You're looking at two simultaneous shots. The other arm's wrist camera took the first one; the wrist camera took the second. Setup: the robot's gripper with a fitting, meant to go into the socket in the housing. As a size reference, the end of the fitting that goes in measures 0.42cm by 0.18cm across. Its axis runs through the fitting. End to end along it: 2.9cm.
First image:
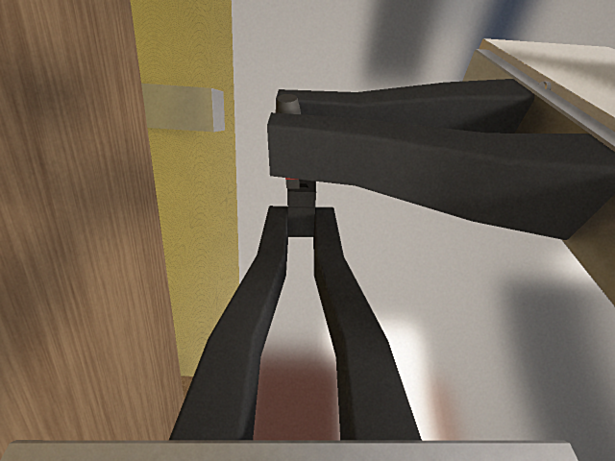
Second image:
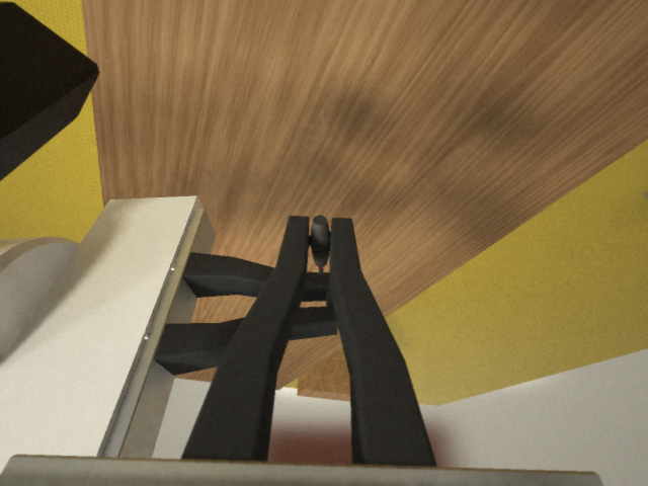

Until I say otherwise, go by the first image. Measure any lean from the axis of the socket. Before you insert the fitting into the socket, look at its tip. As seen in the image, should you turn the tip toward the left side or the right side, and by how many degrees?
The left side, 3 degrees
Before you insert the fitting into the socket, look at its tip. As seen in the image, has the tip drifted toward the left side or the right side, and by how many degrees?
The right side, 3 degrees
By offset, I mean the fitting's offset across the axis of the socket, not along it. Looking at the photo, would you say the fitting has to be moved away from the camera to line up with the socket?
Yes
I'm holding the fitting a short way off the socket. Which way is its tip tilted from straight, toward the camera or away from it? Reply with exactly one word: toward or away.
away
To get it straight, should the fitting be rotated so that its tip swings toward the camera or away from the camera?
Toward the camera
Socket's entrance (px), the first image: [301, 185]
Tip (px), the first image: [293, 186]
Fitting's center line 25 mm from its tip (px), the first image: [287, 112]
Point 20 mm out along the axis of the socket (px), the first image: [303, 132]
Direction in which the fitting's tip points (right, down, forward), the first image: [0.01, 0.67, 0.74]
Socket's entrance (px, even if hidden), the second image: [337, 282]
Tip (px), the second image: [321, 271]
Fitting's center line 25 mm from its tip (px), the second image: [320, 227]
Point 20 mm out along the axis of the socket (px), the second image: [340, 252]
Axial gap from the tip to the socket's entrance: 0.45 cm
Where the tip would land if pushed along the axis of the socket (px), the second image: [321, 277]
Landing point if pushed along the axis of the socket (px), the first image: [293, 197]
